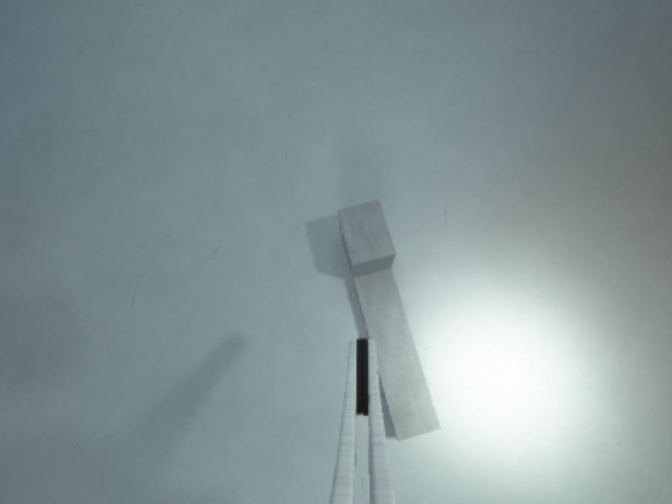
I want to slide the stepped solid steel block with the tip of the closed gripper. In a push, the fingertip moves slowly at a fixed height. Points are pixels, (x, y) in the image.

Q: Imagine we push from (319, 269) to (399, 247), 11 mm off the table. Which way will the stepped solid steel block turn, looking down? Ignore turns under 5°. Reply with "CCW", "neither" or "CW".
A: CW

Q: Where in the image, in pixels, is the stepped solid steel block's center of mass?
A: (377, 289)

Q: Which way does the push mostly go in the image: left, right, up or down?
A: right
